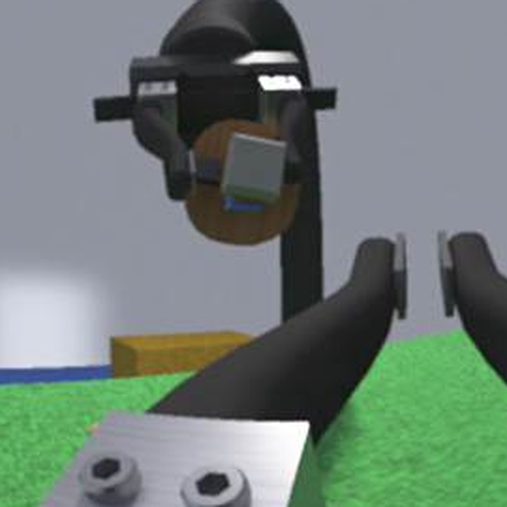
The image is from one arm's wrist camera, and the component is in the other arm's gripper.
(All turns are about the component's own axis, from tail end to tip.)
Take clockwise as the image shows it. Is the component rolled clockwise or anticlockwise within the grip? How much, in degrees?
Clockwise, 15 degrees
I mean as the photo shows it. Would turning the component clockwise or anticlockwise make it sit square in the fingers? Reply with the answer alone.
Anticlockwise
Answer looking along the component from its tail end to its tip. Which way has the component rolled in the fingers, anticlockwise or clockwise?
Anticlockwise
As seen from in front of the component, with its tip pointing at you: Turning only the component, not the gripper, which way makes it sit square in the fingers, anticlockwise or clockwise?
Anticlockwise
